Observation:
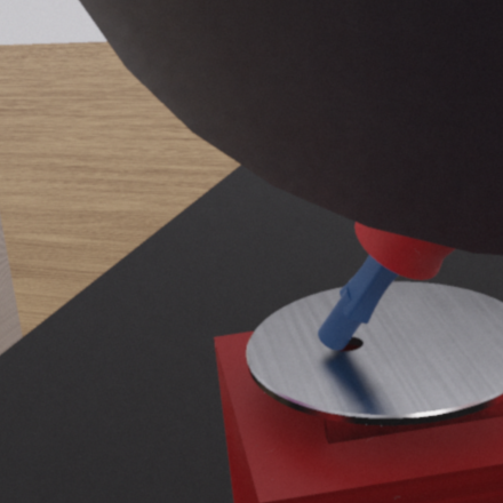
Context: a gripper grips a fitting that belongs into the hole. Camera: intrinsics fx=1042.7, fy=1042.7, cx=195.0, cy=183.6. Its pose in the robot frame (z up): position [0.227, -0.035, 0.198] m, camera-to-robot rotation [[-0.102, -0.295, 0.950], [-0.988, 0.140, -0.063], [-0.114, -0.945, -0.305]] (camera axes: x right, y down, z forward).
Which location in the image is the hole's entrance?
(346, 343)
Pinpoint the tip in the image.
(330, 339)
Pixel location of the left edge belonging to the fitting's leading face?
(317, 334)
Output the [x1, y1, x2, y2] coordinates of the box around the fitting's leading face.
[317, 327, 344, 351]
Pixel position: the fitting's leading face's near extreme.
(329, 349)
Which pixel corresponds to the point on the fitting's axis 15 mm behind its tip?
(364, 291)
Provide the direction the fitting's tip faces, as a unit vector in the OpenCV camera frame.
[-0.39, 0.74, 0.55]
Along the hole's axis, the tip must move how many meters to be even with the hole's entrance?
0.0019 m
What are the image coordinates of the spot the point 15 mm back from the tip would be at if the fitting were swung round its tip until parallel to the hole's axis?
(325, 274)
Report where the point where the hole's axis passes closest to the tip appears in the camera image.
(346, 335)
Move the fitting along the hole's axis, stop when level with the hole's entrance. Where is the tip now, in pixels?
(331, 347)
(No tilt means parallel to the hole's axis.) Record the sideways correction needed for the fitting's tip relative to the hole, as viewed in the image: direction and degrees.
Right, 31°
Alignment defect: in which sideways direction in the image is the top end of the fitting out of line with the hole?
Right
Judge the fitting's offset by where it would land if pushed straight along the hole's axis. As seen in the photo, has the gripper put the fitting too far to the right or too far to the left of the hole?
It has put it too far to the left.
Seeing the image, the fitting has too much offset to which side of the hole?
The left
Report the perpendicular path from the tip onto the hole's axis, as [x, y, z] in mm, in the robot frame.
[0.5, -3.4, 0.0]
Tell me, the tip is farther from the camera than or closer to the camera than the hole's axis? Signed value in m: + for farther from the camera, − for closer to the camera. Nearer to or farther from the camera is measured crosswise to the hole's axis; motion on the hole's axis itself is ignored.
-0.0012
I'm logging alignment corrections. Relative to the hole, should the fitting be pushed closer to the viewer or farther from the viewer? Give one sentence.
It should be pushed farther from the viewer.
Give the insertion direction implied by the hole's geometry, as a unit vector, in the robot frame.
[0.00, 0.00, -1.00]
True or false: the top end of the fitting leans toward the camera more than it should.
True
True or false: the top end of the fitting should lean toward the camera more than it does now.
False
